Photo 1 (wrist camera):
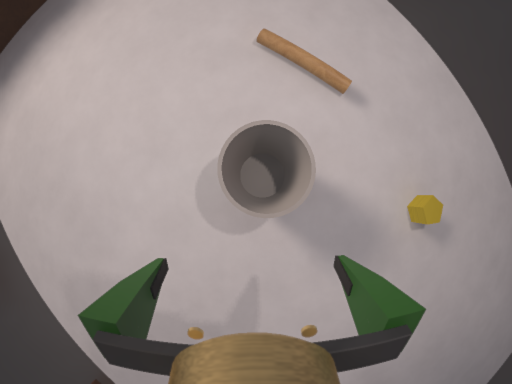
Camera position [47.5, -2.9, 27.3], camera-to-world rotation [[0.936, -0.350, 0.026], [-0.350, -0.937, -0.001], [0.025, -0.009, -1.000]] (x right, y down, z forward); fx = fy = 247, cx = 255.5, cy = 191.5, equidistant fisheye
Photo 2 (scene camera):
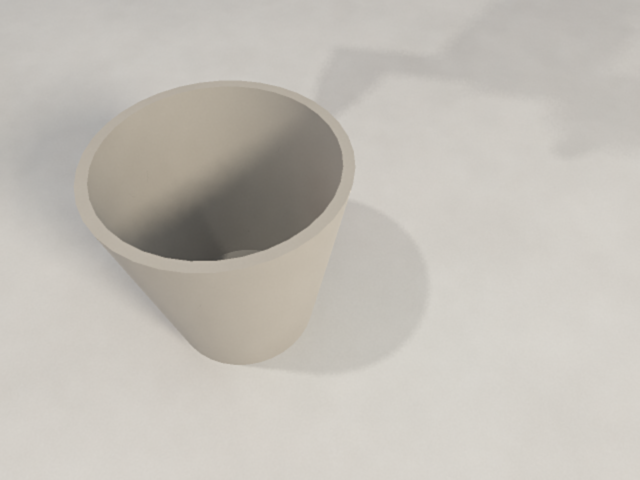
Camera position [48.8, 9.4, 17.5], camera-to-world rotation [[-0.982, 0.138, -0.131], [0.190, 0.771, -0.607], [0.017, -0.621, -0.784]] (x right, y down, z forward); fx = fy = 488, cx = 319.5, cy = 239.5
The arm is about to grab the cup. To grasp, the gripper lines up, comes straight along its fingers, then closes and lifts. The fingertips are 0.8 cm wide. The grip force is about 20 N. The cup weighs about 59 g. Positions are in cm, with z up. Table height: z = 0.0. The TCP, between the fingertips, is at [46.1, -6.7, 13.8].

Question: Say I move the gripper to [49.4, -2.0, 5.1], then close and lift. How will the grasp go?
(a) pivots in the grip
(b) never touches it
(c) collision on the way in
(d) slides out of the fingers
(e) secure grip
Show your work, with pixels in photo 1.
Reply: Open fingertips: [212, 178] and [318, 176]
Their height above the table: 5.1 cm
Way in: clear.
The fingers overlap it by 3.1 cm from their tips.
Width at the pads: 7.5 cm
Once gripped, the pads press on it about 15° from head-on.
Weight: about 59 g
Center of mass: [264, 172]
The pads can hold that.
Answer: e

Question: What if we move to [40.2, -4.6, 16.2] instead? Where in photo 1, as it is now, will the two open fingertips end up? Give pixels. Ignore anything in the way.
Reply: [60, 266] and [221, 281]

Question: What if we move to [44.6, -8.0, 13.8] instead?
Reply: [155, 289] and [316, 289]

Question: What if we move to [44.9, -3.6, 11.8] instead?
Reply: [143, 218] and [291, 217]

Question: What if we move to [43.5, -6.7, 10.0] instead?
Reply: [154, 259] and [283, 260]
